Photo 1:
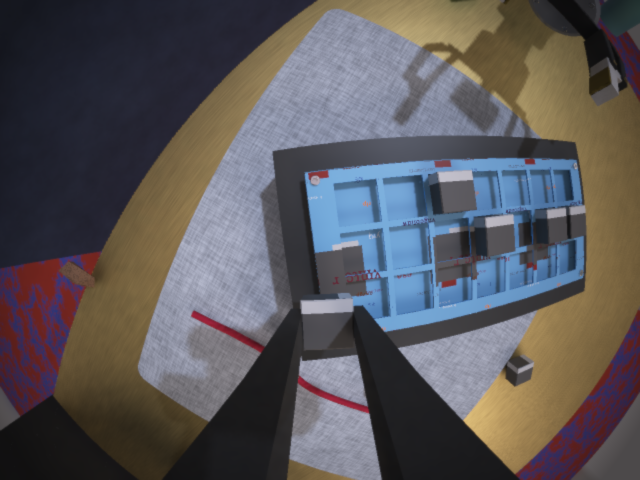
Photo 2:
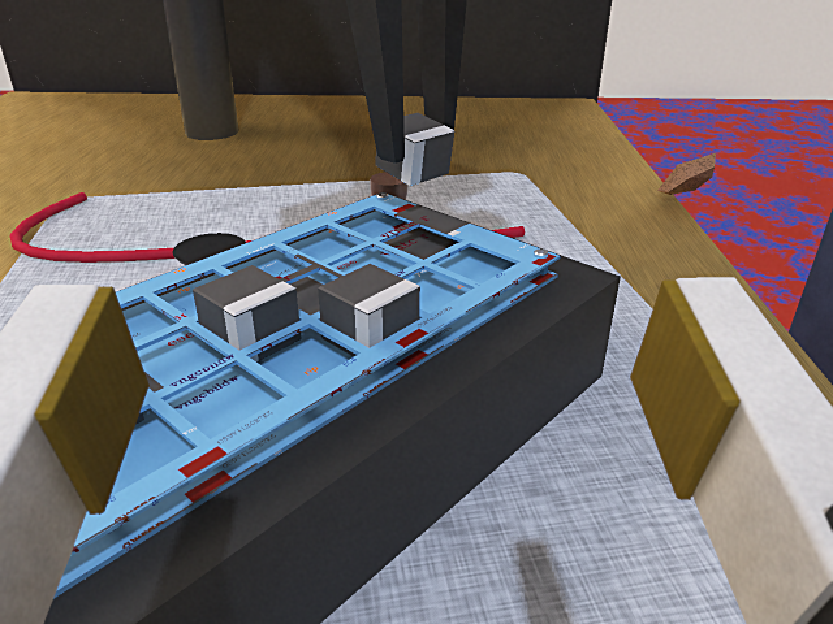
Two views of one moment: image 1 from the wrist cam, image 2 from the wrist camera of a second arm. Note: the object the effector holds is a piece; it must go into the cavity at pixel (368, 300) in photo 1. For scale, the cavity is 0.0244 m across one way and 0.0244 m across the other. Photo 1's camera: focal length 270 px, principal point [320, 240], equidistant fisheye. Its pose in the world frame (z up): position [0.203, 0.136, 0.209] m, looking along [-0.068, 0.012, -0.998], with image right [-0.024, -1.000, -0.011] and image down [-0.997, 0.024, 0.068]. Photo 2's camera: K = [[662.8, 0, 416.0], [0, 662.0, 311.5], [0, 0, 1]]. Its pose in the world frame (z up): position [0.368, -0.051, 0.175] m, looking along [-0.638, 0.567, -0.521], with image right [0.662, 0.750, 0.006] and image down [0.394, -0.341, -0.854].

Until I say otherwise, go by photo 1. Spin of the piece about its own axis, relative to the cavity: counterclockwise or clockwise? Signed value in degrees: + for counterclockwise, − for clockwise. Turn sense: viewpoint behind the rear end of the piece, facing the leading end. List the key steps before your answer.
Across its leading end, its midline runs from [306, 316] to [348, 314]
Matched to the cavity, that would run from [306, 318] to [348, 312]
So it's rolled about 5° clockwise
Answer: -5
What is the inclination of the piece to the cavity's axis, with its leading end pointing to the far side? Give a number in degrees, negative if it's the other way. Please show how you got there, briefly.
Leading end at [327, 315]
20 mm back along its center line: [327, 325]
If it were straight, that would be at [328, 330]
The difference has a component of 5.4 px to the near side
At about 2.06 px/mm, that's 5.4 / 2.06 = 2.6 mm
Its rear end leans asin(2.6 / 20) = 7° that way, so its leading end points to the far side
Answer: +7
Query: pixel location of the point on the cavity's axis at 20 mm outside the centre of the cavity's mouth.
[375, 311]
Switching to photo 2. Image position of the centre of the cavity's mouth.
[373, 221]
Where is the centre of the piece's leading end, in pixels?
[412, 170]
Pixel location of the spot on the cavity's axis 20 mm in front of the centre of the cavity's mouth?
[372, 177]
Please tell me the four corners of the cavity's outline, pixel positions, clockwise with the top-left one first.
[333, 222], [374, 206], [413, 221], [372, 238]
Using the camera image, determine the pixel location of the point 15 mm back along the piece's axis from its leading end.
[415, 138]
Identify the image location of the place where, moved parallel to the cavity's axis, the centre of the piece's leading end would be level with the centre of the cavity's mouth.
[411, 205]
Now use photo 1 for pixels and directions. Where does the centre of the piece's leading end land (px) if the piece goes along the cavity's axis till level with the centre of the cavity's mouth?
[326, 306]
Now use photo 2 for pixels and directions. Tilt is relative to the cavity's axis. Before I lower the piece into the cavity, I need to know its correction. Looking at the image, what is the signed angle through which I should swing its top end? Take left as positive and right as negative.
5°
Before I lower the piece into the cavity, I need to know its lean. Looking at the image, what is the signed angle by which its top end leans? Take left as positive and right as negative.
-5°
